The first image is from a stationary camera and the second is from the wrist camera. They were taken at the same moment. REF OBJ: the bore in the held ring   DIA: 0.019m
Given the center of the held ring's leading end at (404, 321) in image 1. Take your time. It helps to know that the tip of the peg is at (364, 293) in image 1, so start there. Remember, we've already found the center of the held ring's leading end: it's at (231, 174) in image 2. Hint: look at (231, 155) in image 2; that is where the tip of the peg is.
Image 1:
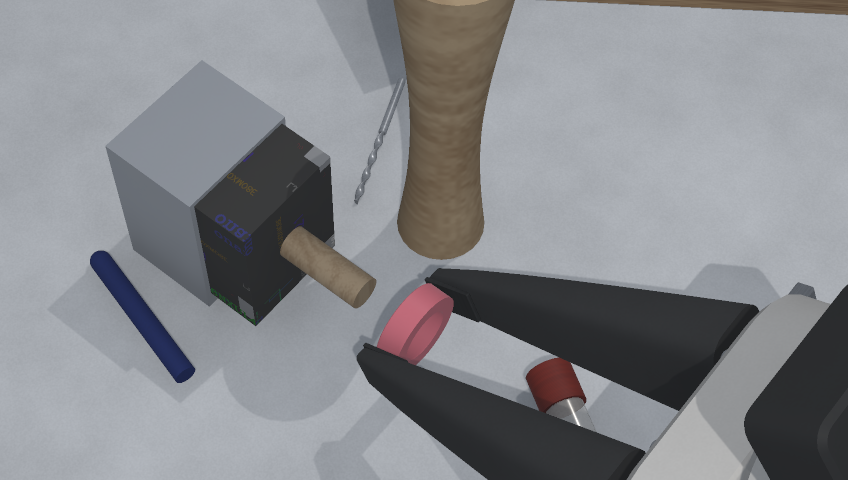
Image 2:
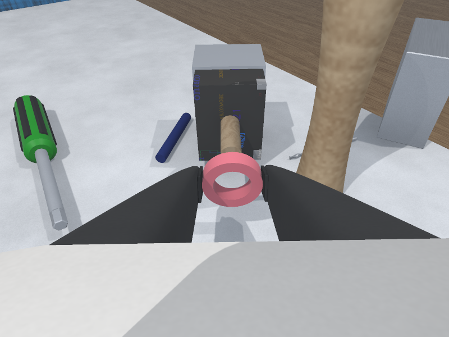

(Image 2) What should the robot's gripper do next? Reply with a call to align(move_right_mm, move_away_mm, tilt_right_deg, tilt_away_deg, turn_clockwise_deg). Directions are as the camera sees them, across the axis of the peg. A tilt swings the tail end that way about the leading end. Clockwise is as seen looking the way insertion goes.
align(0.0, 0.5, 0, 0, 0)
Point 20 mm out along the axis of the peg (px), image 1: (412, 327)
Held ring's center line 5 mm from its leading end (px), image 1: (416, 329)
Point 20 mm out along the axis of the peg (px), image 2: (232, 180)
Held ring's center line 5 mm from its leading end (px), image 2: (232, 181)
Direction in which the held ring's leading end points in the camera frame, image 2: [-0.01, -0.66, 0.75]
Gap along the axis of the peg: 17 mm
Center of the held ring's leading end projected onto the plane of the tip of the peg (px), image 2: (231, 154)
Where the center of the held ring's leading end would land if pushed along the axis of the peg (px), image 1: (364, 292)
